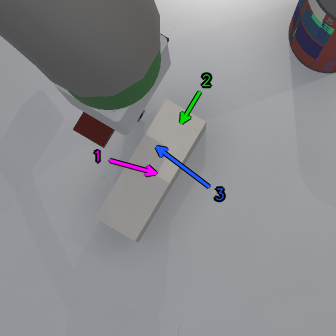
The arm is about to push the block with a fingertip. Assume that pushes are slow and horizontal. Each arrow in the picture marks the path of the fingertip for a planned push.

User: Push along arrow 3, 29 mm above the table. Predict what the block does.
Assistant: It slides, and turns counterclockwise by about 25° (seen from above).
